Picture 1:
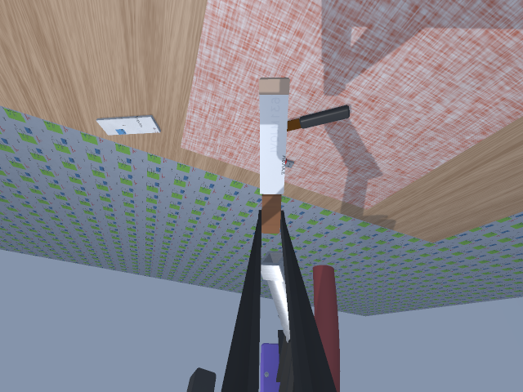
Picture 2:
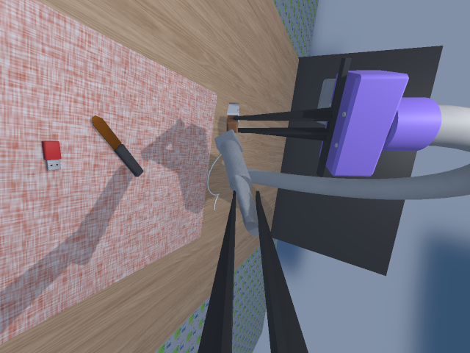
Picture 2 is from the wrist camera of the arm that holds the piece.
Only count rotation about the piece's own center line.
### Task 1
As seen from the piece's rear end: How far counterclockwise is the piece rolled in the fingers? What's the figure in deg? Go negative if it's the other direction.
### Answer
24
